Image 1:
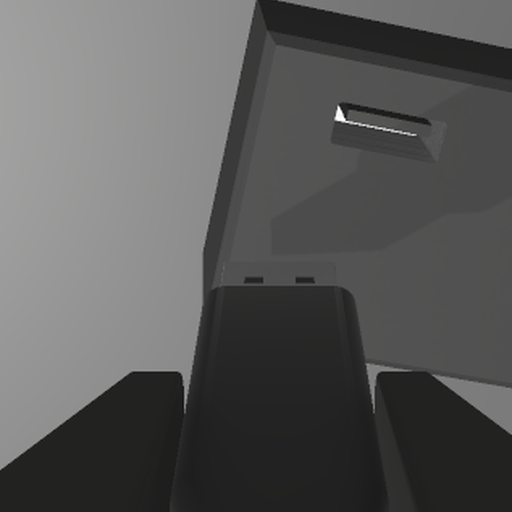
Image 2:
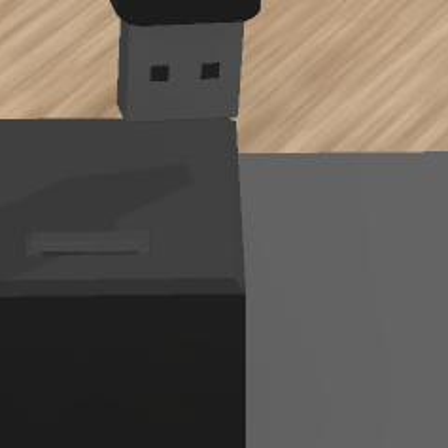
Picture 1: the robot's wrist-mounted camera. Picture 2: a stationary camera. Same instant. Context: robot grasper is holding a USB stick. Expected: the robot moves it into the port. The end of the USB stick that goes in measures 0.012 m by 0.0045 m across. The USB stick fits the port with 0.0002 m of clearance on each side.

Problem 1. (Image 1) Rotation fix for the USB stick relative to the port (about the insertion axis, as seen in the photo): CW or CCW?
CW
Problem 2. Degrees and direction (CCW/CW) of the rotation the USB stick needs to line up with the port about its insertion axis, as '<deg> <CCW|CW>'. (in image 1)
12.2 CW
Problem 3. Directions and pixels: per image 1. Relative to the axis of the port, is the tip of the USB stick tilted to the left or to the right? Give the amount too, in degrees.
Right, 3.1°
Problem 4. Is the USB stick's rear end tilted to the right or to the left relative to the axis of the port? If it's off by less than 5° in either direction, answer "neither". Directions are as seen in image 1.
neither
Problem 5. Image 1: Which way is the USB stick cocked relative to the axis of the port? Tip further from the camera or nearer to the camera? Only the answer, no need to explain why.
Further
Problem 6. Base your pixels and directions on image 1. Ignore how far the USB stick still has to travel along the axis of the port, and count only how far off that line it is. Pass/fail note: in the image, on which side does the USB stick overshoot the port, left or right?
Left
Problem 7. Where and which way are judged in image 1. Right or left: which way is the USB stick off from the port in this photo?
It's off to the left.
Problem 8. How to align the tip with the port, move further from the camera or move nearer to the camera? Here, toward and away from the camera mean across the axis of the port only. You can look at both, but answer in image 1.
Nearer
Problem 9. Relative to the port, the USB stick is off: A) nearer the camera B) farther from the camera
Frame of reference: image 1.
B
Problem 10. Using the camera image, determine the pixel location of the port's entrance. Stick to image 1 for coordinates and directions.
(388, 133)
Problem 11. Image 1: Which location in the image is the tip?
(279, 280)
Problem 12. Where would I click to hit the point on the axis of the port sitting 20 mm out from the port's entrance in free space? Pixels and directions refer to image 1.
(421, 187)
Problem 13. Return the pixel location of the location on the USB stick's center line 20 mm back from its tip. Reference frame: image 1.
(279, 360)
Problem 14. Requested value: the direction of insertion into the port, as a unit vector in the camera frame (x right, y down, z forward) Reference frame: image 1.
[-0.06, -0.26, 0.96]
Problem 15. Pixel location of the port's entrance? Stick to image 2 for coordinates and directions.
(89, 243)
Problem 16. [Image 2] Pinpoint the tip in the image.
(177, 111)
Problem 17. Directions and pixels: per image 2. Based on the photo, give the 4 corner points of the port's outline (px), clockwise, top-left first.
(28, 231), (151, 230), (151, 254), (26, 256)
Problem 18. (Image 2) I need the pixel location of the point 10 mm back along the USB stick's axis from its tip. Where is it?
(182, 24)
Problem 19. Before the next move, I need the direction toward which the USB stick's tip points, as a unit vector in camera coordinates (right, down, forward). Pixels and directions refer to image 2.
[-0.09, 0.84, 0.54]
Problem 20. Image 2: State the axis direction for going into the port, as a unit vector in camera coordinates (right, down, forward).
[-0.03, 0.84, 0.55]
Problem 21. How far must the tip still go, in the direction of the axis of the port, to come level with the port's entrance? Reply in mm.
6 mm
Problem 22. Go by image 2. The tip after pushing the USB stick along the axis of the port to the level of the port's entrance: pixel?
(177, 161)
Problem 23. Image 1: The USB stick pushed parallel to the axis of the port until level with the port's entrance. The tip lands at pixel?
(276, 260)
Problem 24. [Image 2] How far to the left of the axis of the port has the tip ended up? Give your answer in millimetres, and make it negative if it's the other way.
-9
